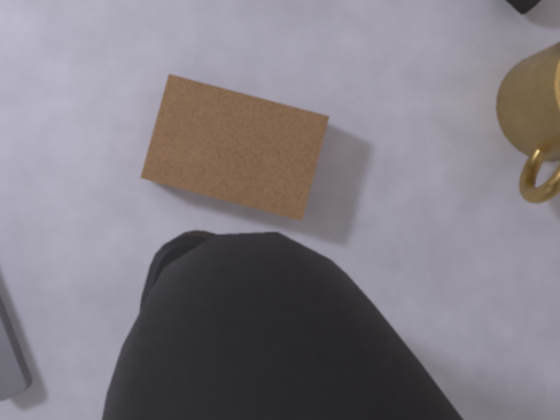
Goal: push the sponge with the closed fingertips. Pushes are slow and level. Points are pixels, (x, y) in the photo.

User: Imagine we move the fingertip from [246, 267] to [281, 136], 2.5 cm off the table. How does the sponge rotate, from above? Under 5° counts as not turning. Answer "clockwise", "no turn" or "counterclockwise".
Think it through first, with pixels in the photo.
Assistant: In the photo, it goes mostly up.
The center of mass is at [235, 148].
The push's line passes right of the center of mass.
Pushing up, right of the center of mass, turns it counterclockwise.
Answer: counterclockwise
